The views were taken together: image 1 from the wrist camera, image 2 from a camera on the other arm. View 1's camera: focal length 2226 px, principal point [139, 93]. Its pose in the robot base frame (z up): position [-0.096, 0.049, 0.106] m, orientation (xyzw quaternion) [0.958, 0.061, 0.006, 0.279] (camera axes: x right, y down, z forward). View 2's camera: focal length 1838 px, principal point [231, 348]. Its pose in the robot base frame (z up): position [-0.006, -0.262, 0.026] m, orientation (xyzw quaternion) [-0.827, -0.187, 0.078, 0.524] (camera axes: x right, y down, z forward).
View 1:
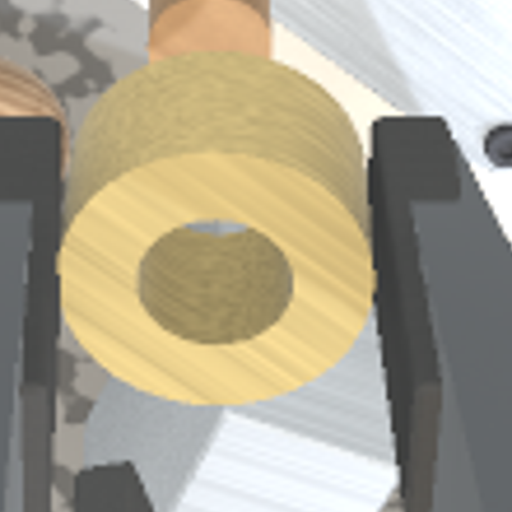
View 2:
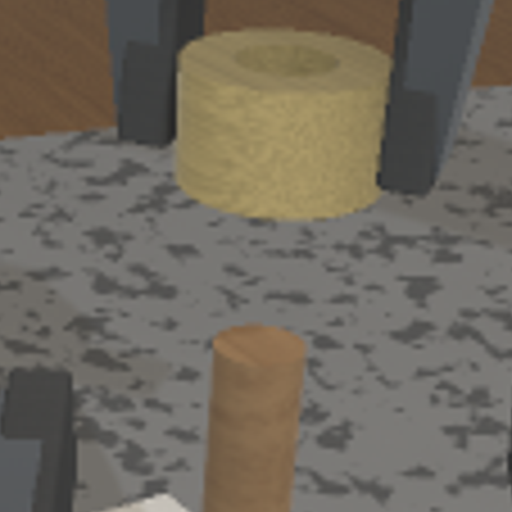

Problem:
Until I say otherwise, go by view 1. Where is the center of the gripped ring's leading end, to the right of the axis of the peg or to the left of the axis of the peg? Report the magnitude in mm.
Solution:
right, 0.6 mm
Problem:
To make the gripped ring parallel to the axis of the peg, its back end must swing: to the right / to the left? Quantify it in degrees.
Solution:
right, 1 deg
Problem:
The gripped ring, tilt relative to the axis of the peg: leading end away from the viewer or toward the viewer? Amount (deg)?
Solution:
0 deg
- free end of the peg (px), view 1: [210, 48]
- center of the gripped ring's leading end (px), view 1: [217, 175]
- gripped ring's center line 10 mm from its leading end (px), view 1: [216, 242]
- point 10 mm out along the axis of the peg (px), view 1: [210, 104]
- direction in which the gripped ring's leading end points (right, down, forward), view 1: [0.04, -0.54, 0.84]
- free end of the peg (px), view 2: [259, 344]
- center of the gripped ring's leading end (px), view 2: [278, 182]
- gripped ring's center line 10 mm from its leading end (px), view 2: [283, 105]
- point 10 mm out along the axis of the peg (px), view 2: [265, 274]
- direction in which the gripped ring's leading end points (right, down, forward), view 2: [-0.04, 0.90, 0.44]
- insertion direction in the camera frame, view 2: [-0.07, 0.90, 0.44]
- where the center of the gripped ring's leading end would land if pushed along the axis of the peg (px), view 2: [265, 343]
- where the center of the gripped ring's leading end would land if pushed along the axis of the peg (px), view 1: [216, 43]
